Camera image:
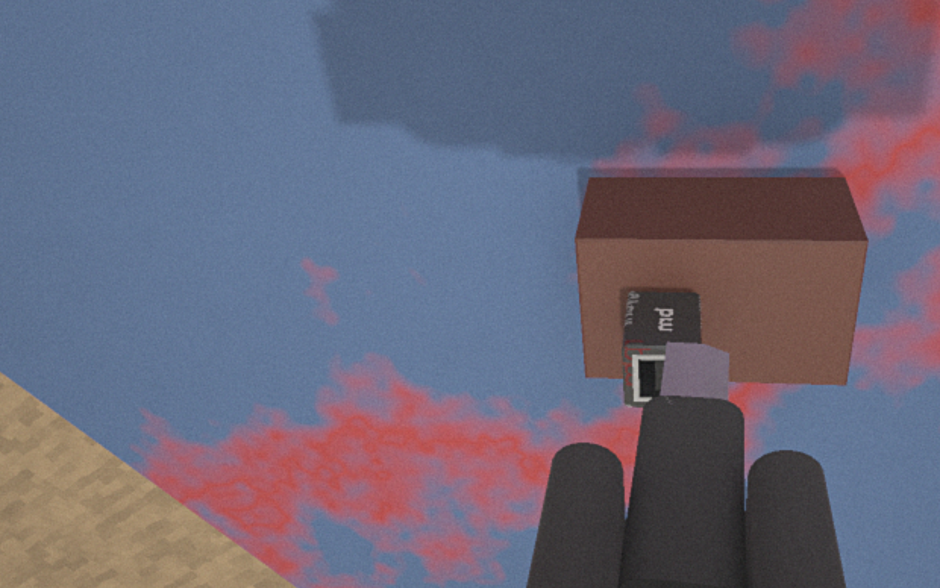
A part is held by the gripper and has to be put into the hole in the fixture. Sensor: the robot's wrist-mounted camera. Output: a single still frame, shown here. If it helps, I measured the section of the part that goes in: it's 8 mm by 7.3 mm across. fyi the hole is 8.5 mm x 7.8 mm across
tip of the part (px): (697, 368)
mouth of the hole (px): (661, 379)
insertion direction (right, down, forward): [0.11, -0.53, 0.84]
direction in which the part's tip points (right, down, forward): [0.16, -0.53, 0.84]
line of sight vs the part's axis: 40.5 degrees
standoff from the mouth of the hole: 28.8 mm
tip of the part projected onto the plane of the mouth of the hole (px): (696, 243)
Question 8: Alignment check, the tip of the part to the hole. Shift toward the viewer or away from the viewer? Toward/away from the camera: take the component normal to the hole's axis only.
away
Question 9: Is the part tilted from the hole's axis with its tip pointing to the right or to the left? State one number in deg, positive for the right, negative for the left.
3.0
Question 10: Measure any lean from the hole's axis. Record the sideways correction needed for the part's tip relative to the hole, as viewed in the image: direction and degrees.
Left, 3.0°
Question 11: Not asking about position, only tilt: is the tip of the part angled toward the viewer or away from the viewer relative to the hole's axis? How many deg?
0.0 degrees
